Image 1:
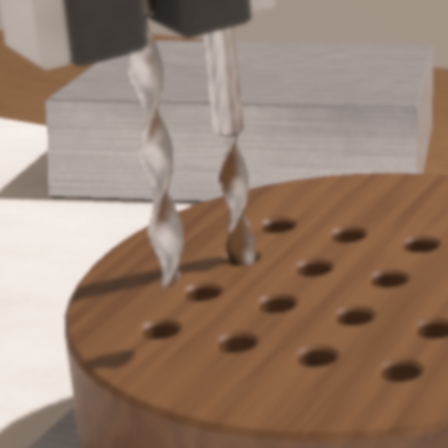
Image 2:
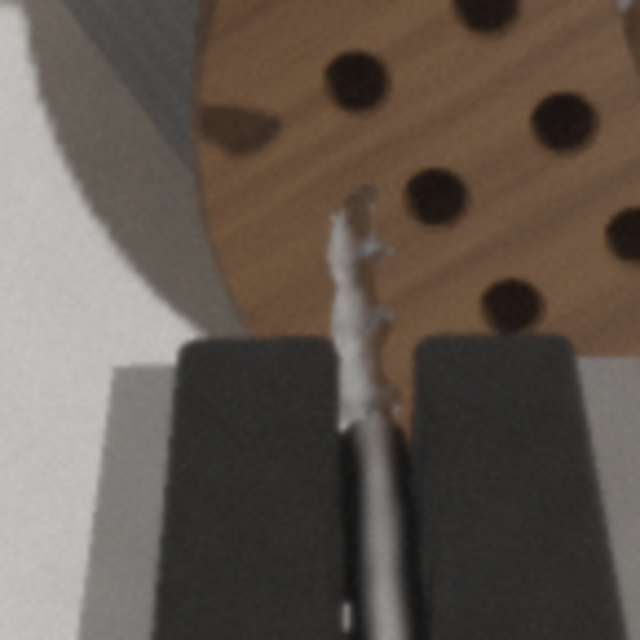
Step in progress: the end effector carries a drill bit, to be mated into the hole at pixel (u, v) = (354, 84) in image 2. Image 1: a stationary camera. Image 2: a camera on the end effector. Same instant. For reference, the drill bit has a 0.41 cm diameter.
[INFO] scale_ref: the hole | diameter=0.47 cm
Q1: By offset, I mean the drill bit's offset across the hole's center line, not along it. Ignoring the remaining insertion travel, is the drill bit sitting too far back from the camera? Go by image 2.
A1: Yes.

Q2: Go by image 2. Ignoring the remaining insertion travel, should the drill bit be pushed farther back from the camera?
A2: No.

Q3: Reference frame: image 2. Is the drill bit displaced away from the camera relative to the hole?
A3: Yes
